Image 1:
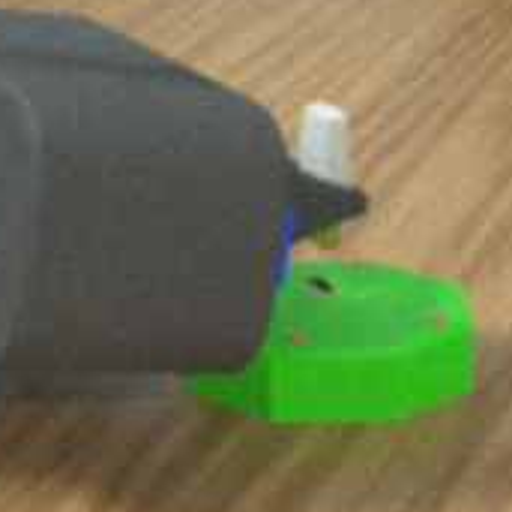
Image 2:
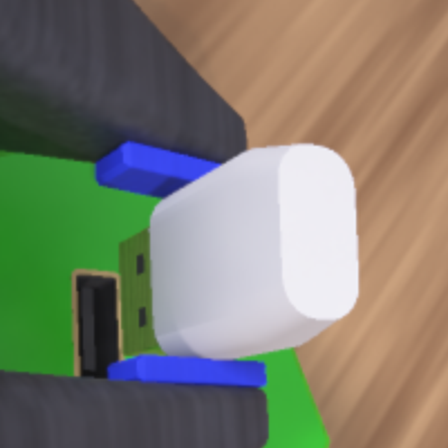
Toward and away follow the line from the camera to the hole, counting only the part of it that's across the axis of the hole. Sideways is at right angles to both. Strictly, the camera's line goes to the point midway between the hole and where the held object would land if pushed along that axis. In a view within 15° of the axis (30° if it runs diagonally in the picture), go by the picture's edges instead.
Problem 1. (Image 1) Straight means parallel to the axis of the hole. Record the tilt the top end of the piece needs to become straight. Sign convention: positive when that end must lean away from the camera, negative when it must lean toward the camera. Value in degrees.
2.3°
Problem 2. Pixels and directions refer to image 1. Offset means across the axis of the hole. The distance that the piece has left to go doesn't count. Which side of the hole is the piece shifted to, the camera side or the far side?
The far side, 1.4 mm.
